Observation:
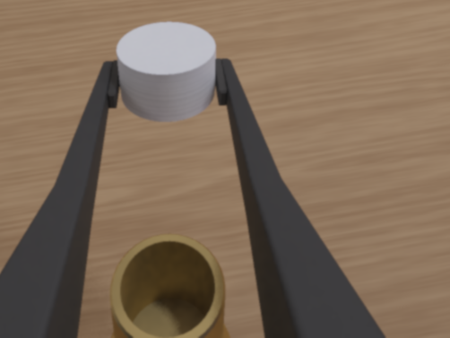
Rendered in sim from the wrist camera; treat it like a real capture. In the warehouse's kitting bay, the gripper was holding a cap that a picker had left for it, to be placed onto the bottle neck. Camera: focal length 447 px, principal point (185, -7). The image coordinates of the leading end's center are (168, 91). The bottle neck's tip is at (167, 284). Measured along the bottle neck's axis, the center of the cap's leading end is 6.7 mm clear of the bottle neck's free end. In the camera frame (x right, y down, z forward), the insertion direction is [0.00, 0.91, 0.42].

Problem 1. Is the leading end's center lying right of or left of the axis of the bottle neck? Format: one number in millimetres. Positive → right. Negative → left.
1.1
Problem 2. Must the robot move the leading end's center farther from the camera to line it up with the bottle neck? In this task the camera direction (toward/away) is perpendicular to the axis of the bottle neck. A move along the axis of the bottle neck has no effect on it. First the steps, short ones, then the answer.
Leading end at (168, 91), bottle neck at (167, 284)
Gap along the axis ≈ 6.7 mm
Pushed straight on, it lands at (168, 112)
Its miss has a component of 164.8 px farther from the camera
Scale that way ≈ 3.73 px/mm
Offset = 164.8 / 3.73 = 44.2 mm
So: no
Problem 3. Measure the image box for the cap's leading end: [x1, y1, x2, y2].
[121, 64, 214, 122]
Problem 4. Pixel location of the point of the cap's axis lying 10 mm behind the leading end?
(166, 57)
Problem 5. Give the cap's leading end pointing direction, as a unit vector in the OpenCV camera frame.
[0.02, 0.91, 0.42]
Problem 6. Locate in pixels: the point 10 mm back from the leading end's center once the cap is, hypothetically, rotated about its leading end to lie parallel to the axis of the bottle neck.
(167, 57)
